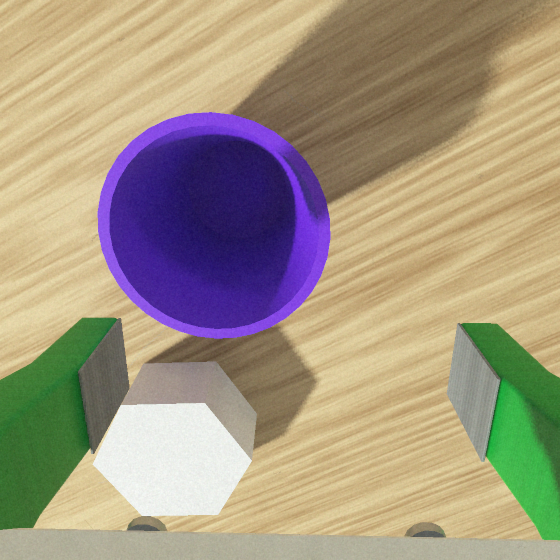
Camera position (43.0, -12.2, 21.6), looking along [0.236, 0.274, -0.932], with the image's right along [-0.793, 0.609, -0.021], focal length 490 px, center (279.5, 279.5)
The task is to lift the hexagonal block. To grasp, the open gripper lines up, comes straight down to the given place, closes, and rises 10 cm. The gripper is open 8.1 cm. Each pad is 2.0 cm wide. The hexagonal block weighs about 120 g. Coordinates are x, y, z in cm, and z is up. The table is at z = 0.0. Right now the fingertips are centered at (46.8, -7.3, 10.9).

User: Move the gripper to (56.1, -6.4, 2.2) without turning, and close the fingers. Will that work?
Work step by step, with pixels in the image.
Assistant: Open fingertips: (54, 378) and (228, 381)
Their height above the table: 2.2 cm
Way in: clear.
The fingers overlap it by 1.3 cm from their tips.
They only catch its edge, so the first finger pushes it aside.
Answer: No

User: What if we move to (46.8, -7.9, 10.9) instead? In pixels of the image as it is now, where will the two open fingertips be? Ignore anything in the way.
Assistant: (108, 337) and (439, 342)

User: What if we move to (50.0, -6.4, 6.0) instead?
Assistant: (122, 351) and (345, 355)

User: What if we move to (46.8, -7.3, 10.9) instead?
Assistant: (125, 353) and (451, 358)
